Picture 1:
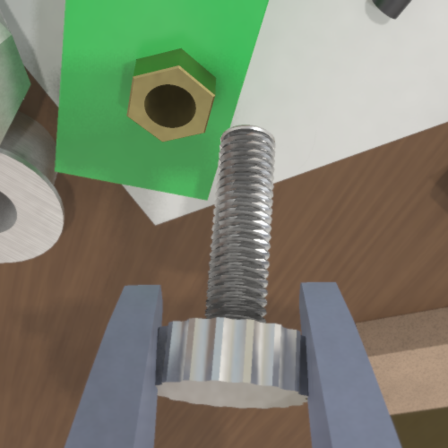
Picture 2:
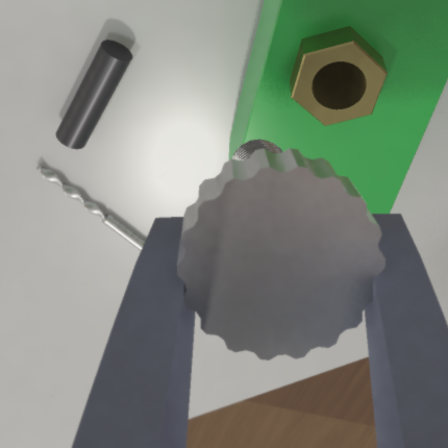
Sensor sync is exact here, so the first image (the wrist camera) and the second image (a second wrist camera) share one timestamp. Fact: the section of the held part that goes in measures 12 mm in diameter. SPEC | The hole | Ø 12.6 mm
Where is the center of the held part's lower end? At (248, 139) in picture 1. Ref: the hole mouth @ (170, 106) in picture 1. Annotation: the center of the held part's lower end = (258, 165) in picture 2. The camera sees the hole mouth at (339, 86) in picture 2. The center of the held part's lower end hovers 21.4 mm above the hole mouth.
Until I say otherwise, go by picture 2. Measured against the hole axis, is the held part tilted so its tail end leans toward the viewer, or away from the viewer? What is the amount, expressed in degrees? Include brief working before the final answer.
Leading end at (258, 165)
50 mm back along its center line: (280, 255)
If it were straight, that would be at (260, 355)
The difference has a component of 80.8 px toward the viewer
At about 4.75 px/mm, that's 80.8 / 4.75 = 17.0 mm
Its tail end leans asin(17.0 / 50) = 20° that way, so its leading end points away from the viewer
Answer: 20° toward

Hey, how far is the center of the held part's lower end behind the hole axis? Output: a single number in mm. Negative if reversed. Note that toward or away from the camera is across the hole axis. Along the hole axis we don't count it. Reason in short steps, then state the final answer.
Picture 2: leading end at (258, 165), hole at (339, 86)
Picture 1: leading end at (248, 139), hole at (170, 106)
Let g be the gap along the axis, d the offset away from picture 2's camera, and s the offset to the right in picture 2
s ≈ -19.3 mm
In picture 2 it looks 12.9 mm out along the axis: 0.5 g + 0.86 d + 0.1 s = 12.9
In picture 1 it looks 4.0 mm out along the axis: 0.57 g - 0.79 d + 0.22 s = 4.0
Solving: g = 21.2 mm, d = 4.9 mm
Answer: 4.9

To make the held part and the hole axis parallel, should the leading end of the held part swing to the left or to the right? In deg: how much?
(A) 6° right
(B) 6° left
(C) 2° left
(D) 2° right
A
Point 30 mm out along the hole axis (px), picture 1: (159, 189)
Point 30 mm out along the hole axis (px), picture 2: (353, 161)
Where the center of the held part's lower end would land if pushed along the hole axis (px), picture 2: (258, 112)
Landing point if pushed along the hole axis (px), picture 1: (247, 83)

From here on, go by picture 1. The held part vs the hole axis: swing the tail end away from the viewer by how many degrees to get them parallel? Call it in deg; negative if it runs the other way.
-21

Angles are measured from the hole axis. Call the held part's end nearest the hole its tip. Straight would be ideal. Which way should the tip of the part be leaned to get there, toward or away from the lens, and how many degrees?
Away from the lens, 21°
